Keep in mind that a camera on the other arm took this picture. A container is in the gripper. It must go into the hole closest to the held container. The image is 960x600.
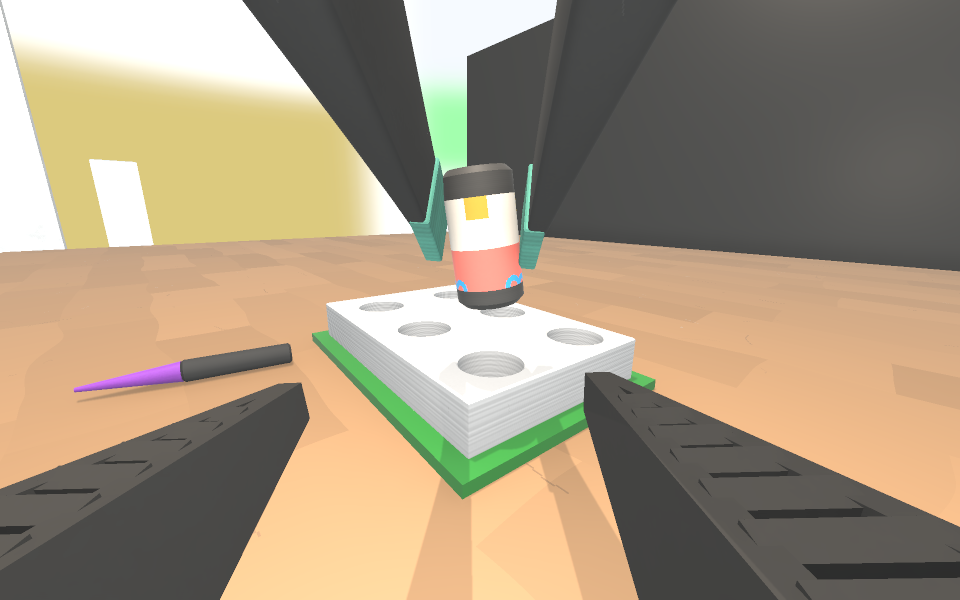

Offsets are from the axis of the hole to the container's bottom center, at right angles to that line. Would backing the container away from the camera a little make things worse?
No
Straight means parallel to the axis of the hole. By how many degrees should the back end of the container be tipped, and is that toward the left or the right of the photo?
8°, toward the right.
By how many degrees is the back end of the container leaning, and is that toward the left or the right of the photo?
8°, toward the left.
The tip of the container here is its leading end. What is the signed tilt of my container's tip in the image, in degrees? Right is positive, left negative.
8°
